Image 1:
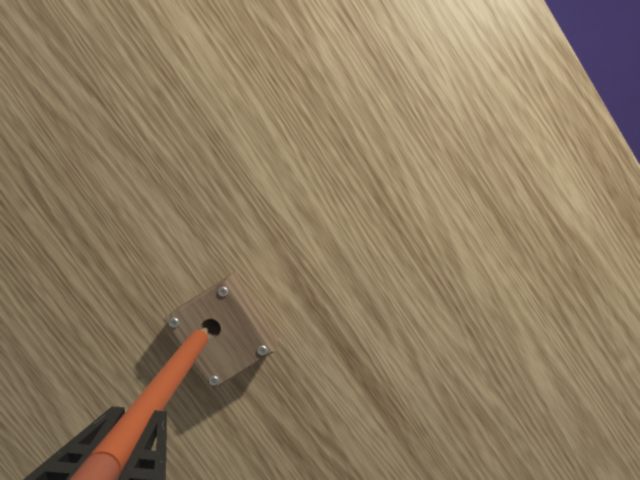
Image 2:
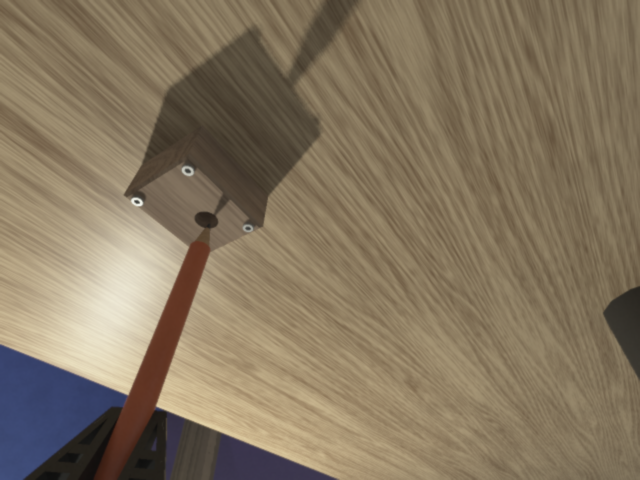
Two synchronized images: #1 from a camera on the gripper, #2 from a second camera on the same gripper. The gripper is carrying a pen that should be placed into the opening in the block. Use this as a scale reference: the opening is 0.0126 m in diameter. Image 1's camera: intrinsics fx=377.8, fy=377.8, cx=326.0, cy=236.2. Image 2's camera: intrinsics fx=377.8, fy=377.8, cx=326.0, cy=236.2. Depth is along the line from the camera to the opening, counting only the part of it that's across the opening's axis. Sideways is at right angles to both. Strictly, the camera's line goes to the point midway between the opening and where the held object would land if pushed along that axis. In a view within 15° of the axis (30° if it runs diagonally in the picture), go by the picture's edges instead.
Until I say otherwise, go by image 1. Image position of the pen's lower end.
(206, 328)

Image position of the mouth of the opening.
(210, 328)

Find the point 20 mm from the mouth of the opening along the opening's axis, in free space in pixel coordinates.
(200, 340)

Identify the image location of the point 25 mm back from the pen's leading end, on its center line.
(195, 343)

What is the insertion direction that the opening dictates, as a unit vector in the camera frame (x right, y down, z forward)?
[-0.03, -0.09, 1.00]

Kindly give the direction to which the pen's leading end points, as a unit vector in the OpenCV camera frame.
[-0.07, -0.09, 0.99]

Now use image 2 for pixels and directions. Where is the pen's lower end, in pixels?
(209, 224)

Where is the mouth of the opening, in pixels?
(206, 220)

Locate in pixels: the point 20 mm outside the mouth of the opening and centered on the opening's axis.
(197, 247)

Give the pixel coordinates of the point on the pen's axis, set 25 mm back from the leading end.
(196, 258)

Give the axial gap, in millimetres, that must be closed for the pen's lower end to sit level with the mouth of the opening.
2 mm

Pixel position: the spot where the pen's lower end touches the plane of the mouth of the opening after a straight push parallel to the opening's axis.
(210, 221)

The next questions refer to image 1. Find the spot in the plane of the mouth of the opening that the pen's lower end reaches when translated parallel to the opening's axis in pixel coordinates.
(207, 327)

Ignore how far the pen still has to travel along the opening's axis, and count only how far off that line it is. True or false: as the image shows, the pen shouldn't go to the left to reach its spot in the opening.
True

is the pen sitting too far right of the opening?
no
